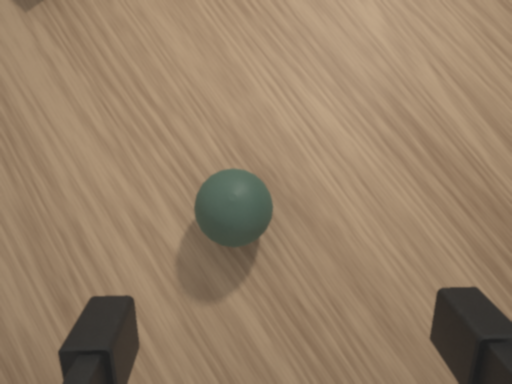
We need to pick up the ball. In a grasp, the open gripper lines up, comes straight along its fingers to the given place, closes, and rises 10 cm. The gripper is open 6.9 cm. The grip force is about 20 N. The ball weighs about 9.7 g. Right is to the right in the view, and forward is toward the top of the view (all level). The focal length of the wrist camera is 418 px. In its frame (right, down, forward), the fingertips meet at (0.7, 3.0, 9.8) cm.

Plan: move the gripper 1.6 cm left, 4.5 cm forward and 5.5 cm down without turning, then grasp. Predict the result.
It's held firmly, and lifts cleanly.
